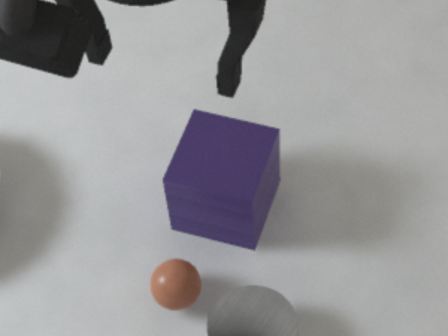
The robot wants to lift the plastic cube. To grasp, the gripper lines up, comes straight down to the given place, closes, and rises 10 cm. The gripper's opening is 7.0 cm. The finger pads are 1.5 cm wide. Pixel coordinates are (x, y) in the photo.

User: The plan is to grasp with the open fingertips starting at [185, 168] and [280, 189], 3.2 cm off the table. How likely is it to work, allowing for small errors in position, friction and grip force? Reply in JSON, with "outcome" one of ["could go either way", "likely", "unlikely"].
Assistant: {"outcome": "could go either way"}
